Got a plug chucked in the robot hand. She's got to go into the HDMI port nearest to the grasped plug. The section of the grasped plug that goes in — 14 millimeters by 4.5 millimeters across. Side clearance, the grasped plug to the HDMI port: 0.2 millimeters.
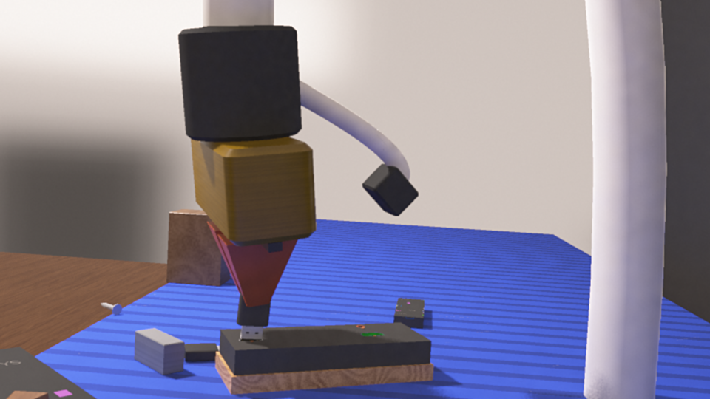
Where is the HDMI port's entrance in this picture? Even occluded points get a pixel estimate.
(250, 339)
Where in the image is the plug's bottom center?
(250, 338)
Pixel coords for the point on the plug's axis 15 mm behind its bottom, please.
(253, 316)
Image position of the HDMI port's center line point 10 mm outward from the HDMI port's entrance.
(251, 324)
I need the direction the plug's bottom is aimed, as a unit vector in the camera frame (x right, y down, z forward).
[-0.12, 0.99, 0.01]
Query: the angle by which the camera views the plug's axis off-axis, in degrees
78 deg
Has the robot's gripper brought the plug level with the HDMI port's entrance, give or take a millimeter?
yes
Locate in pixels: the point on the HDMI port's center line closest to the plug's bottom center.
(250, 338)
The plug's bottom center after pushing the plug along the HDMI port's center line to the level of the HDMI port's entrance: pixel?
(250, 339)
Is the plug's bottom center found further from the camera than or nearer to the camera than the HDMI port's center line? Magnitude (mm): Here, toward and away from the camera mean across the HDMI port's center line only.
Can't tell exactly from this view: probably between 4.0 mm nearer and 7.0 mm further. A closer look or another angle would help.
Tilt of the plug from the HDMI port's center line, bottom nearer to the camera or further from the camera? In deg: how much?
nearer, 3 deg
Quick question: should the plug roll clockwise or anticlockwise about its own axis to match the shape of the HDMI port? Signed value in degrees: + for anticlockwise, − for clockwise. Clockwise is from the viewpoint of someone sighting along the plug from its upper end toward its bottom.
0
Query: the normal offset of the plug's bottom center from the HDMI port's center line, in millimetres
0.1 mm
